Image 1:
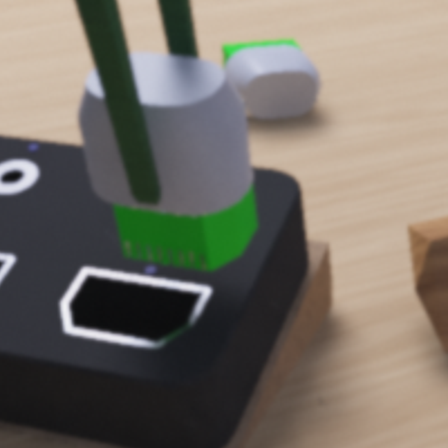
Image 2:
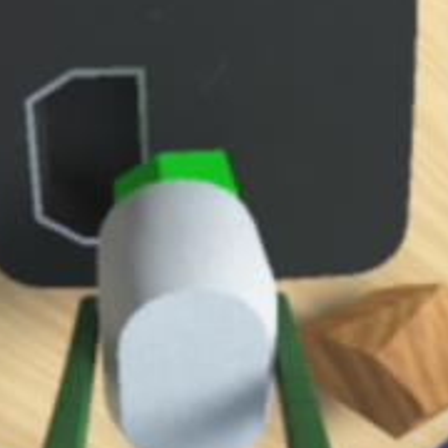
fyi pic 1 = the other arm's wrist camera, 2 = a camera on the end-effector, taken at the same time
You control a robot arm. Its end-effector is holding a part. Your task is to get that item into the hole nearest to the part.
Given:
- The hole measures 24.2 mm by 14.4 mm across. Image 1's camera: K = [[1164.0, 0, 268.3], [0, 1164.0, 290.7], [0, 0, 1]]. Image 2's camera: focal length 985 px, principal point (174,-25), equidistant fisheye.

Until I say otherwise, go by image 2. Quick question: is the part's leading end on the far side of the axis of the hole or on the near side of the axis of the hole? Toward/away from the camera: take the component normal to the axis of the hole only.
Far side
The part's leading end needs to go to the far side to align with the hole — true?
No
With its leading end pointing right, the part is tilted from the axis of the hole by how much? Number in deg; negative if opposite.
-3
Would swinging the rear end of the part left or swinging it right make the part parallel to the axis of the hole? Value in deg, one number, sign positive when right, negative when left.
-3
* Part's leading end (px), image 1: (182,241)
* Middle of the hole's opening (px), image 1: (129,308)
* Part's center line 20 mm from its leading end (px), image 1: (166,148)
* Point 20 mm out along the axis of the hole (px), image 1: (107,224)
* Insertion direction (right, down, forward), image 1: [0.11, 0.72, 0.68]
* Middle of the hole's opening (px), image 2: (89,159)
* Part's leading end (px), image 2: (169,235)
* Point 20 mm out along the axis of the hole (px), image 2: (79,225)
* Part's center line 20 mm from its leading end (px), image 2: (182,315)
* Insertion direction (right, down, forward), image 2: [-0.02, -0.21, 0.98]
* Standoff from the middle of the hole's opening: 8.5 mm
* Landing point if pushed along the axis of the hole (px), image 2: (168,207)
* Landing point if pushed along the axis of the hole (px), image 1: (189,275)
